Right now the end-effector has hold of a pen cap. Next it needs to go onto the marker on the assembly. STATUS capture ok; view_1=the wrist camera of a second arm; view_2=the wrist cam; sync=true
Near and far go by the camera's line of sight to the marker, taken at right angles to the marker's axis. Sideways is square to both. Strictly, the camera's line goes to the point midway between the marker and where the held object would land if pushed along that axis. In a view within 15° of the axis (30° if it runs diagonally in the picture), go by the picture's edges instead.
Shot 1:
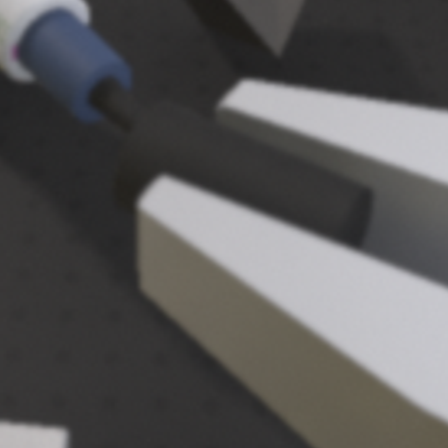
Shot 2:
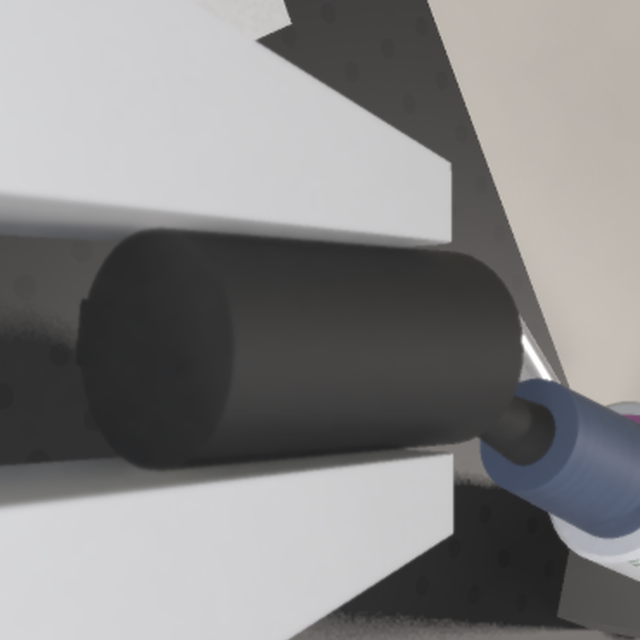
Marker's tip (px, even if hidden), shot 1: [143, 130]
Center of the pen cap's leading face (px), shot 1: [143, 153]
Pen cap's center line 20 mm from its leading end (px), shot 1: [263, 207]
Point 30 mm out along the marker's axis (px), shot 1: [277, 256]
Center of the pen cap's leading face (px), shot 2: [446, 347]
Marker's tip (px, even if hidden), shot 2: [461, 399]
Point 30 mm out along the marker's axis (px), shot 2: [221, 275]
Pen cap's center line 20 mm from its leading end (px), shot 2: [285, 348]
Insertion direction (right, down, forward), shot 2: [0.67, 0.35, 0.66]
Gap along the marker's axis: 4.4 mm
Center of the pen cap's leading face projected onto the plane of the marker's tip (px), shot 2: [475, 364]
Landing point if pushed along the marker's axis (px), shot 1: [125, 136]
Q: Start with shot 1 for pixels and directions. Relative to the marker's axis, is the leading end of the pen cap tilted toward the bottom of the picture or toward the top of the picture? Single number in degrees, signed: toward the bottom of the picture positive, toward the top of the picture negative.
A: 18
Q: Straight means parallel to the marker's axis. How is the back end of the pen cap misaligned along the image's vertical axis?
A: Tilted up
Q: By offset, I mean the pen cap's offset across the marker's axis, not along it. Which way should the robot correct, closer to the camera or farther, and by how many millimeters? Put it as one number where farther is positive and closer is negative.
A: +2.4 mm
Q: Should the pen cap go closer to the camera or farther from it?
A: Farther
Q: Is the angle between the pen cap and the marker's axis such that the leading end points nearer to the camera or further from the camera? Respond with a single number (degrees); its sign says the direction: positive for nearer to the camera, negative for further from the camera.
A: 9
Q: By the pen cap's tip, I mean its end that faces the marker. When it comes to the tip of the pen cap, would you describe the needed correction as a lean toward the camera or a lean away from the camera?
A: Away
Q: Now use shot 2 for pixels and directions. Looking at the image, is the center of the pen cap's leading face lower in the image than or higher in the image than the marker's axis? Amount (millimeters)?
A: 3.4 mm higher
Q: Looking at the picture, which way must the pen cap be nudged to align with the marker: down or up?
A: Down
